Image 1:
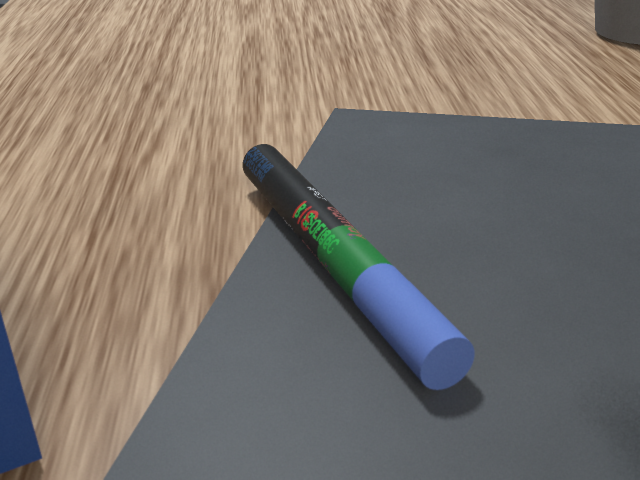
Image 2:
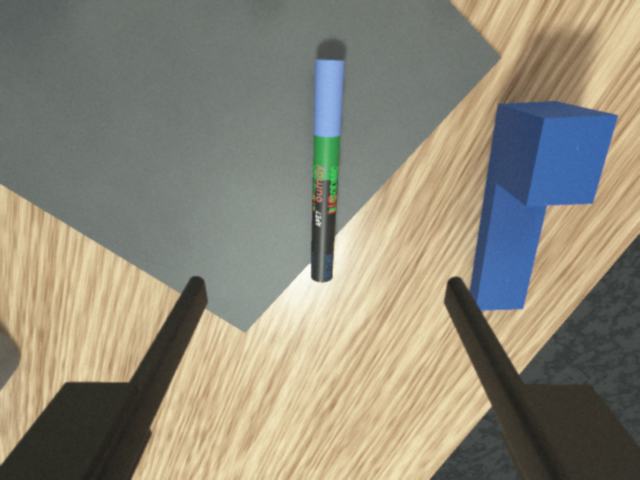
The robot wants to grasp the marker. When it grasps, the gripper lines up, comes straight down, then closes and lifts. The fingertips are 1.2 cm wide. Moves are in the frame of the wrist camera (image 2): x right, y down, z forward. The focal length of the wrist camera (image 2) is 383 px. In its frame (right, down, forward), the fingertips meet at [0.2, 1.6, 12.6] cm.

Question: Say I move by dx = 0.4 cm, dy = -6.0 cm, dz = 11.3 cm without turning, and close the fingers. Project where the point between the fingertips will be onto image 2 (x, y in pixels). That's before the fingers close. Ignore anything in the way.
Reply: [328, 170]

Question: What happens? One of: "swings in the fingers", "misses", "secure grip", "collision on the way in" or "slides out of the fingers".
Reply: secure grip
